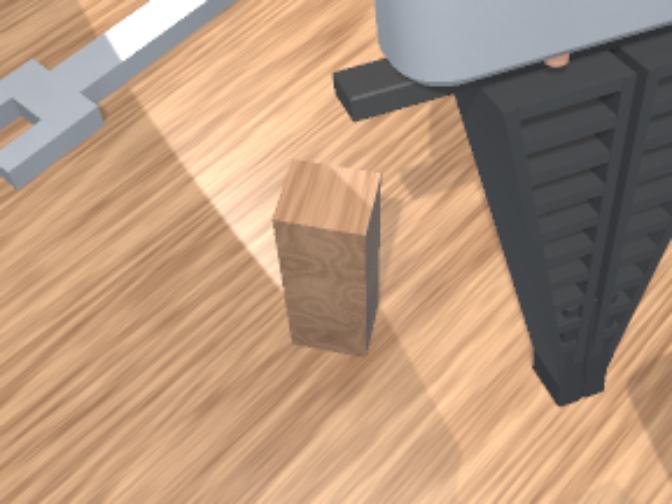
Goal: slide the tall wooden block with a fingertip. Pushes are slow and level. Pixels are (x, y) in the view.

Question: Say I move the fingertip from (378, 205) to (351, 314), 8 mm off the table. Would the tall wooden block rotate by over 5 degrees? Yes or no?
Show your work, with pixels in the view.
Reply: In the view, it goes mostly down.
The center of mass is at (332, 267). Projected to the push's height, it's at (335, 313).
The push's line passes right of the center of mass.
Pushing down, right of the center of mass, turns it clockwise.
Answer: Yes
